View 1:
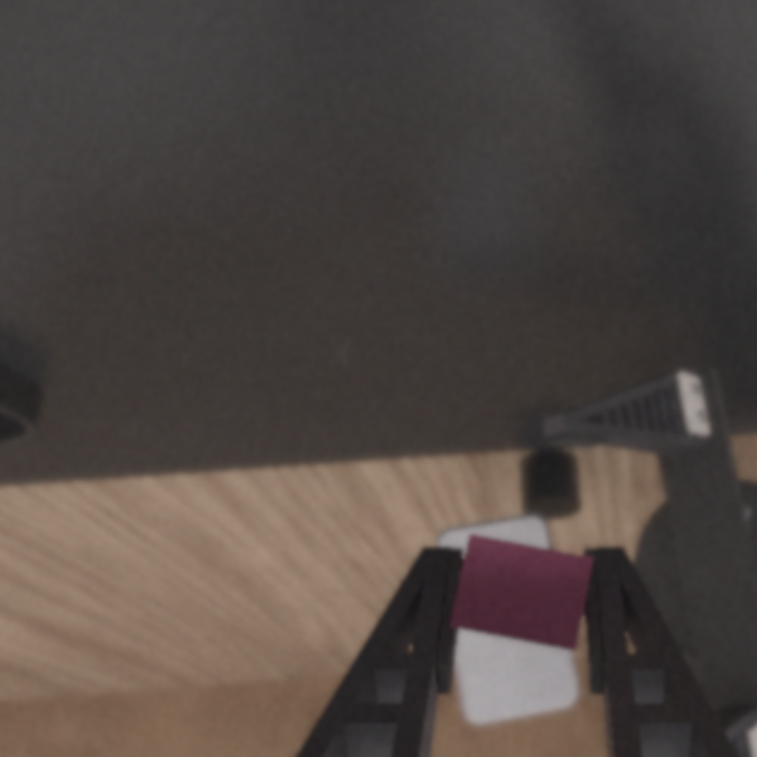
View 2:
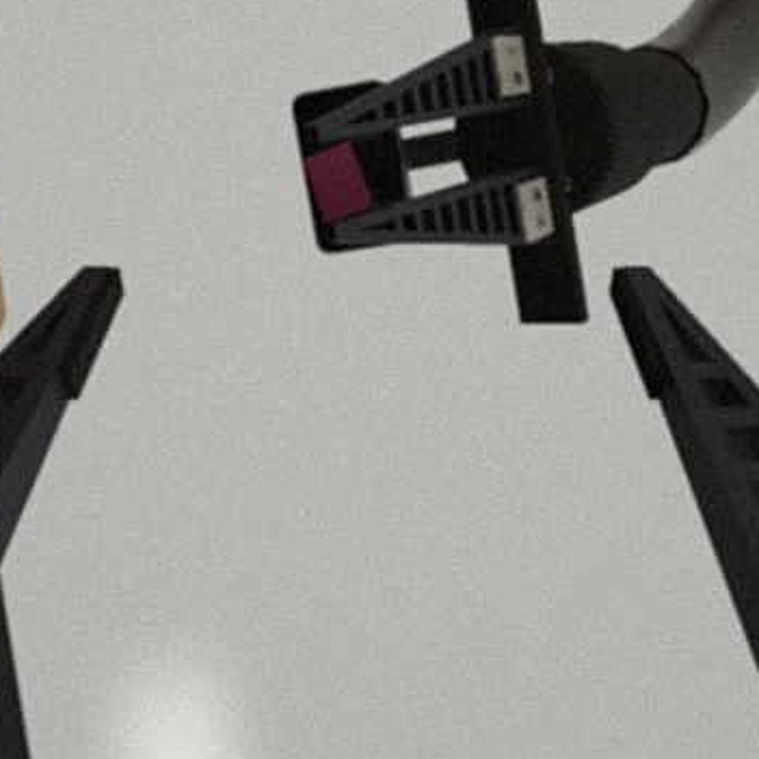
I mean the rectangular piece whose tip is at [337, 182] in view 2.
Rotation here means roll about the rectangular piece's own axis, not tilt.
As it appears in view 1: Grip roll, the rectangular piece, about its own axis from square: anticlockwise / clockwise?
Clockwise
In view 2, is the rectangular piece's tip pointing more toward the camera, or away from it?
Toward
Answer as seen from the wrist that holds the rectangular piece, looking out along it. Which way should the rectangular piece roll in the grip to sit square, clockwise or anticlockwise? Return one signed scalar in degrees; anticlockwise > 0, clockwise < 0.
11
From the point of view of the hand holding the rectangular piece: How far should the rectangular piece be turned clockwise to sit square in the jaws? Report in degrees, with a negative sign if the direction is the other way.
-11
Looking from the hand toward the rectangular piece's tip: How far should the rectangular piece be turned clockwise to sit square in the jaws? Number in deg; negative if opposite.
-11
